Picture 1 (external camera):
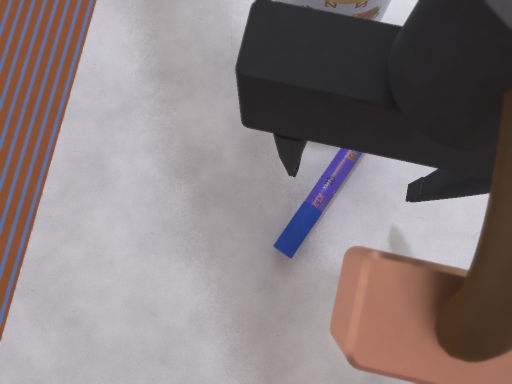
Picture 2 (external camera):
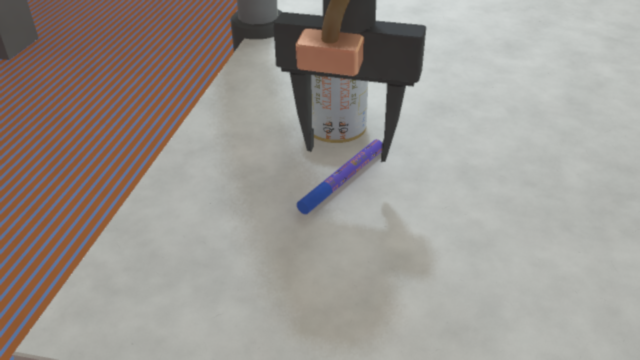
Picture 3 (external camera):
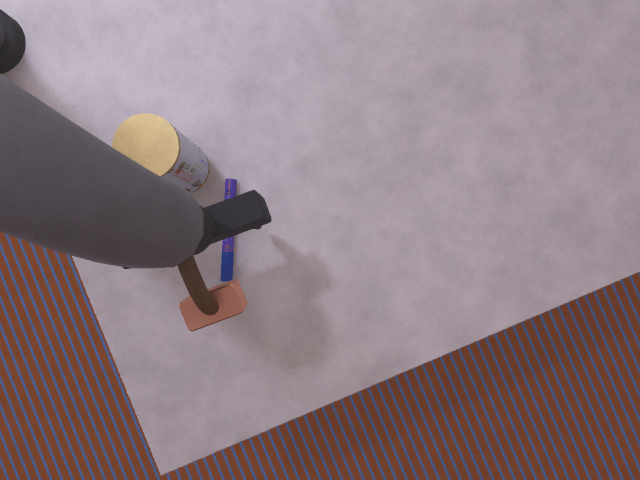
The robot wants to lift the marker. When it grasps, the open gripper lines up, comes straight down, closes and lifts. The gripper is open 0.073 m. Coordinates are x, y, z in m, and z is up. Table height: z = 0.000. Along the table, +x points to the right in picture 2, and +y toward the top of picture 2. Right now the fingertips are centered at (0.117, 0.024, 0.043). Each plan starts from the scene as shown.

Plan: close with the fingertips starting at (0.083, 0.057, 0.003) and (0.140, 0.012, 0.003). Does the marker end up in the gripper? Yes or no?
Yes

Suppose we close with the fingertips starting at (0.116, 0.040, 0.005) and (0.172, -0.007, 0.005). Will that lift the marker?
No.

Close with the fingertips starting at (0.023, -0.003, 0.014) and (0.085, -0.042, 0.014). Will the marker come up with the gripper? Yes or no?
No

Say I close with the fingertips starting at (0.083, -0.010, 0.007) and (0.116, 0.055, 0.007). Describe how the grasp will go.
A finger hits the marker on the way in.

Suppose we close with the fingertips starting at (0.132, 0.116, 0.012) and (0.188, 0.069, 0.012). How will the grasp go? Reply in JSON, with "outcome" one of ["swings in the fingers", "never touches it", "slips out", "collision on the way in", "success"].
{"outcome": "collision on the way in"}

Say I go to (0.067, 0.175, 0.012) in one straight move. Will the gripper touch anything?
Yes.
